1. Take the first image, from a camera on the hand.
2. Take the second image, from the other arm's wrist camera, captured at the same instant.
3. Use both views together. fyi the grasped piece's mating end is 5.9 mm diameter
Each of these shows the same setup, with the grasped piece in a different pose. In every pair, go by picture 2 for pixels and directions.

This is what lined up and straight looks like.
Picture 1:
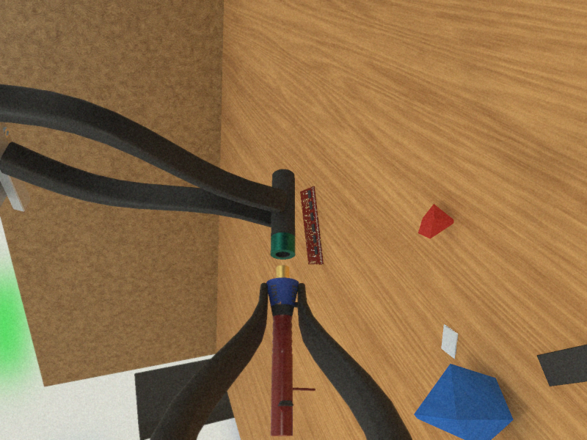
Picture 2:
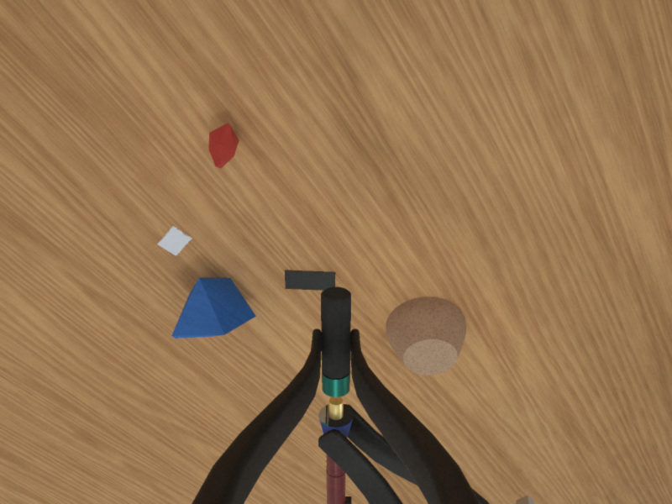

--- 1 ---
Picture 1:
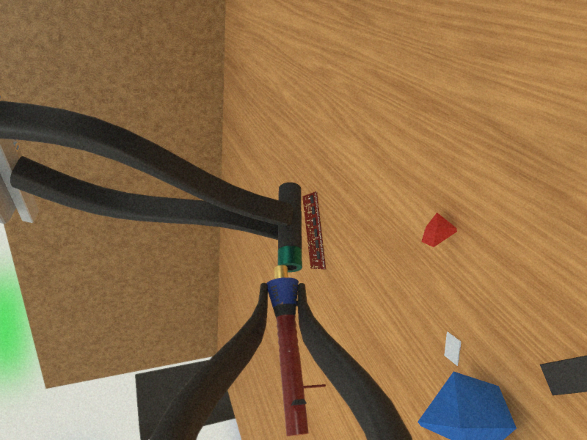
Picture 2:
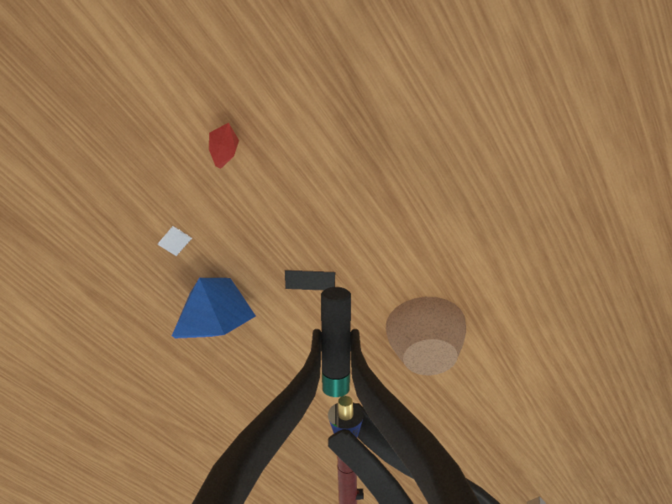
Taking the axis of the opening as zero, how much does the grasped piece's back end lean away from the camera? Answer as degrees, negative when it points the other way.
6
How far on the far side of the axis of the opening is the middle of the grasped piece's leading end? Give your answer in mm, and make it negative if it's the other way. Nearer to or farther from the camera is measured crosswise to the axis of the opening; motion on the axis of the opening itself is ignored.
-5.4
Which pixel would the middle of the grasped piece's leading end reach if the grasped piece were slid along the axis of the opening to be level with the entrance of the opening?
[345, 397]
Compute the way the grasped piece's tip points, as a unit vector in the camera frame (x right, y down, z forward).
[-0.03, -0.87, -0.49]

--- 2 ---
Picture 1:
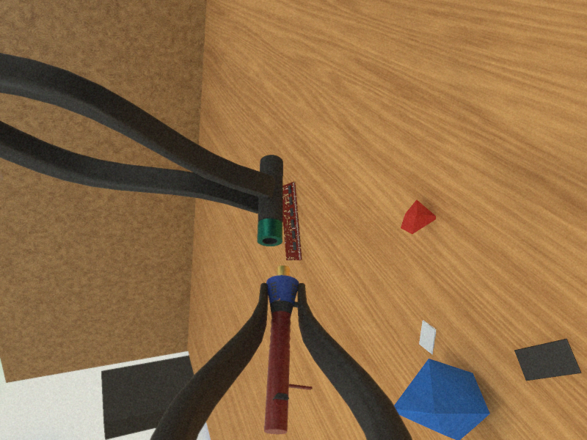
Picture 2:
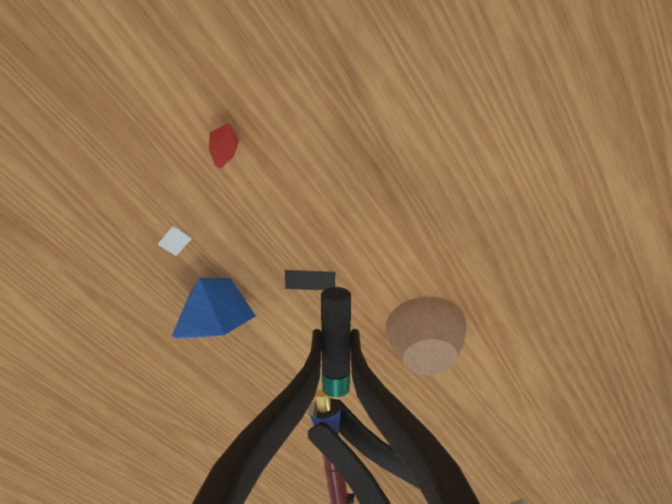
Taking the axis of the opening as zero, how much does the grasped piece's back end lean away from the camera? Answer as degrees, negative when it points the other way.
-5
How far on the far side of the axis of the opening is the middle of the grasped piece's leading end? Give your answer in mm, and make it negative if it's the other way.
8.6
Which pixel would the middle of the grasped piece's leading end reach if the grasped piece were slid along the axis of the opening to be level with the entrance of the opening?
[321, 374]
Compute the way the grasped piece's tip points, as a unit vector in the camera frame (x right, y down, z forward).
[-0.13, -0.94, -0.32]

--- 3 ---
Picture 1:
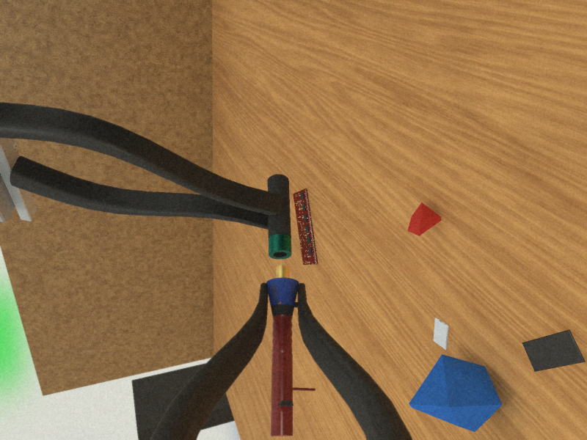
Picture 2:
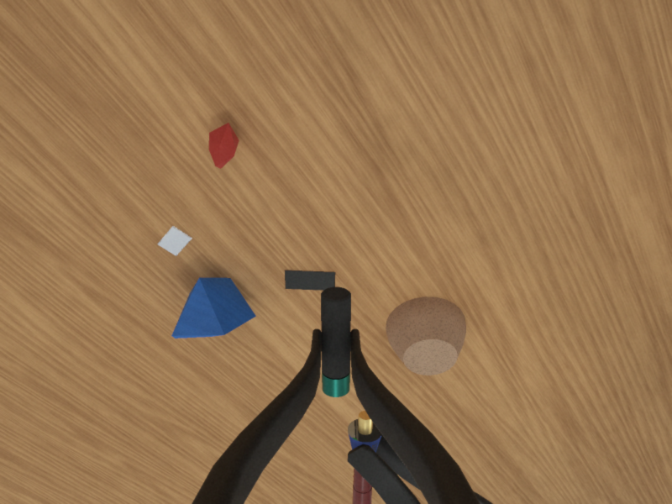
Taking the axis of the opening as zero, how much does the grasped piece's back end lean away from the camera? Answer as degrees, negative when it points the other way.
-2
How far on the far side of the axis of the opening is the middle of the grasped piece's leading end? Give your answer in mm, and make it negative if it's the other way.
-2.0
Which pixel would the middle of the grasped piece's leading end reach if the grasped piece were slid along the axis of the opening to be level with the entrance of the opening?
[366, 392]
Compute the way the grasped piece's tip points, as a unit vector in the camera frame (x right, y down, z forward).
[0.01, -0.93, -0.38]
